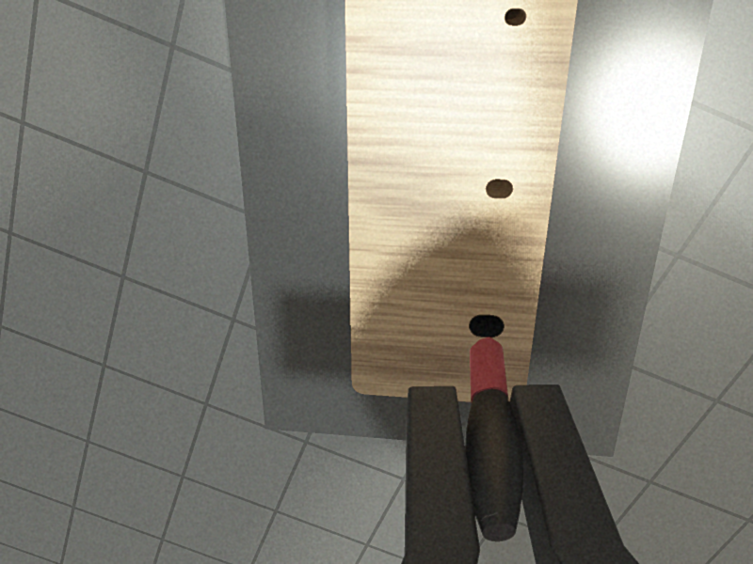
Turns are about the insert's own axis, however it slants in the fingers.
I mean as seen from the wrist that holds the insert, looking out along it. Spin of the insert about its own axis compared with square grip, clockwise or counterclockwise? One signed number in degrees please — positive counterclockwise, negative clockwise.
21.2
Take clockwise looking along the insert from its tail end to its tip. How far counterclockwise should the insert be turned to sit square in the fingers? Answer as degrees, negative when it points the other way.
-21.2
